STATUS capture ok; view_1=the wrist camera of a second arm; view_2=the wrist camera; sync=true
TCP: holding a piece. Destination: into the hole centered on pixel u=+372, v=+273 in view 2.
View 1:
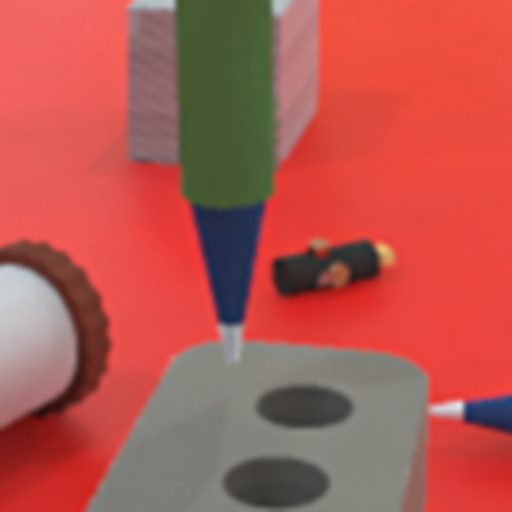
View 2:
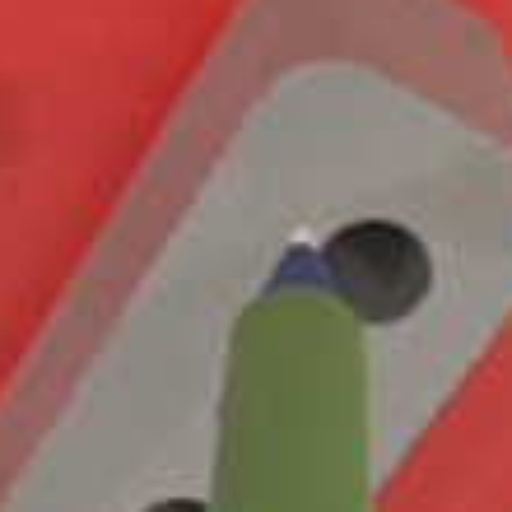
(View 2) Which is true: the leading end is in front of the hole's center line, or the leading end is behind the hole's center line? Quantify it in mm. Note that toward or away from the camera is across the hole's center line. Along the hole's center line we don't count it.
in front, 8.0 mm
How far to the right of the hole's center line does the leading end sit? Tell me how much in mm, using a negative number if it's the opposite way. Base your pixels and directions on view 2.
-7.5
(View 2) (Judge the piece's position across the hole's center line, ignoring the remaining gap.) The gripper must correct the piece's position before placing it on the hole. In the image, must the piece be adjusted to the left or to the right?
To the right
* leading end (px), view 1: (232, 363)
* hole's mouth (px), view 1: (304, 406)
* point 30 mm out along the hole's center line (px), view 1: (307, 201)
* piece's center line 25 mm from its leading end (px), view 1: (228, 194)
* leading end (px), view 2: (302, 232)
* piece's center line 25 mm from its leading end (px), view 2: (297, 344)
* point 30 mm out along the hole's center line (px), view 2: (388, 413)
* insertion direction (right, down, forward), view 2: [0.00, -0.46, 0.89]
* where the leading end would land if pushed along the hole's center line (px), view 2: (301, 215)
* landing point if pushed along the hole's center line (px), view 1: (232, 393)
